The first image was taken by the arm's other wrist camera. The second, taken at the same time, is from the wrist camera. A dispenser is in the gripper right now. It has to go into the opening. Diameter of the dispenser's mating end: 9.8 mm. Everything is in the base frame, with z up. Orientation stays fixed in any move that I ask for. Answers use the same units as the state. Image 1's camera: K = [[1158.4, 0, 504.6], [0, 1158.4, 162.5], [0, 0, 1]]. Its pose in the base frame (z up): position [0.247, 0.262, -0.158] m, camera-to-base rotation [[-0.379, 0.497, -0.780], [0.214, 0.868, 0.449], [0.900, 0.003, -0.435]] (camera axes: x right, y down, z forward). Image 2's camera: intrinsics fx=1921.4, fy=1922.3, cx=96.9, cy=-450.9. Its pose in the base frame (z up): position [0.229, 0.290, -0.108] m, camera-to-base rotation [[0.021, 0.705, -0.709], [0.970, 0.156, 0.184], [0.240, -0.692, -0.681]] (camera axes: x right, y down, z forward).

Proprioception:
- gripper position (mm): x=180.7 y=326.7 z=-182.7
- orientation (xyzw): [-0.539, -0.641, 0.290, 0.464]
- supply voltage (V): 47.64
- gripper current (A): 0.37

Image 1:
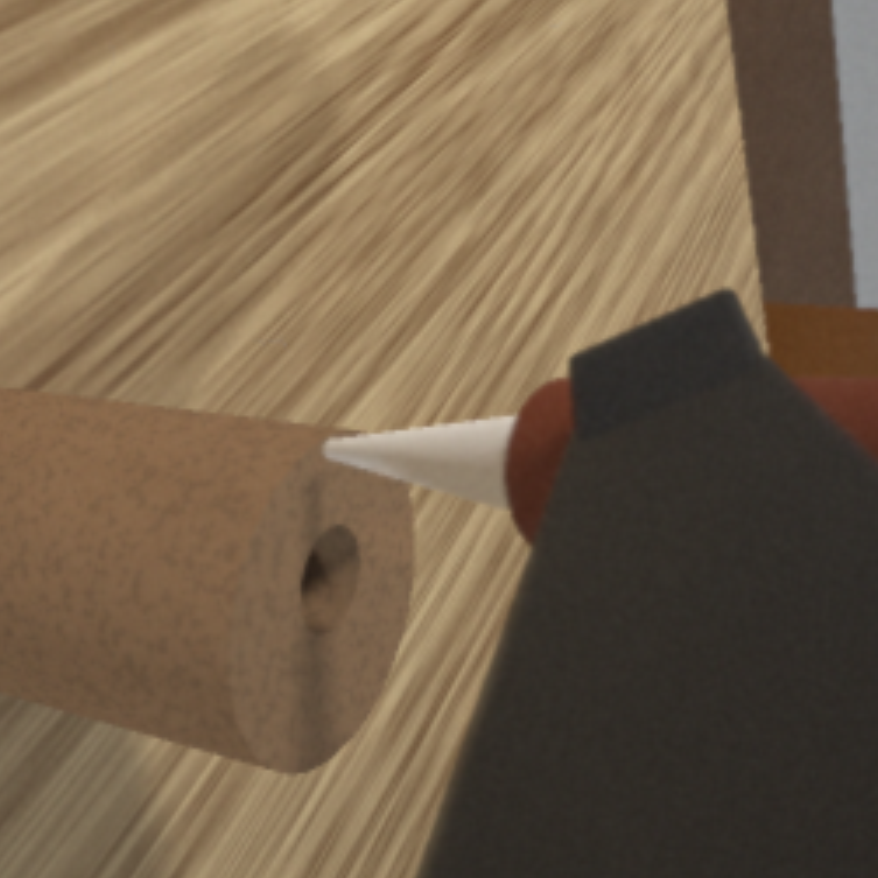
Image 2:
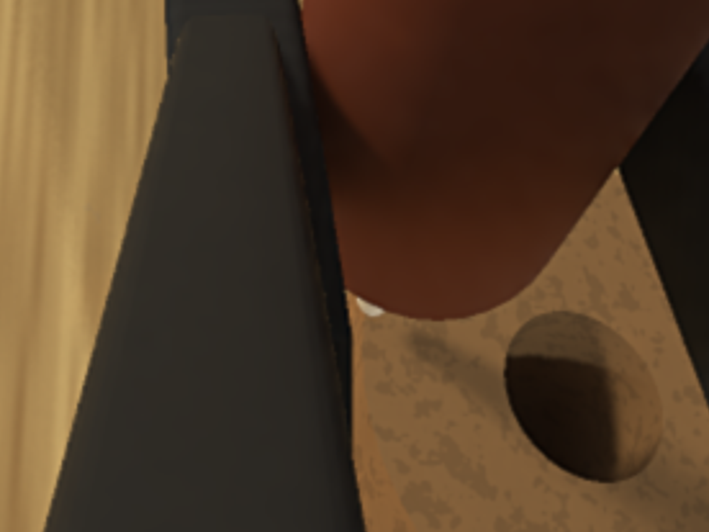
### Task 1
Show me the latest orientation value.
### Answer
[-0.539, -0.641, 0.290, 0.464]

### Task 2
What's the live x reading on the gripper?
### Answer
180.7

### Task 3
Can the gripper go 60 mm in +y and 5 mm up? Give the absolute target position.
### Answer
x=180.7 y=386.7 z=-177.7

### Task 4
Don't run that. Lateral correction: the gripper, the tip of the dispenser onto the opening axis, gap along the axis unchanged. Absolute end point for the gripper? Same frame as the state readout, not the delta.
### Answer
x=184.7 y=342.9 z=-182.7
